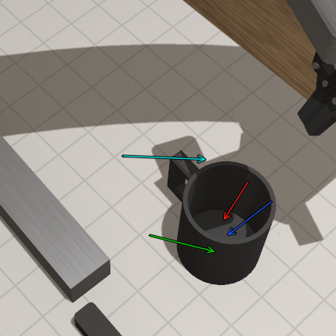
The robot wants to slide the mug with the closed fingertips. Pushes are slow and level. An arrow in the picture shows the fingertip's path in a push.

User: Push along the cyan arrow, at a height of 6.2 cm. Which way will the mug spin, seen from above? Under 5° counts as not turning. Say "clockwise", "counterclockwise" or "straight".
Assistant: clockwise

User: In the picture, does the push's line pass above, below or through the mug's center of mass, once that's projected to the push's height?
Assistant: Above it

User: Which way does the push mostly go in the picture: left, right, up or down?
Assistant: right

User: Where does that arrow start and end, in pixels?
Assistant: From (122, 156) to (204, 159)
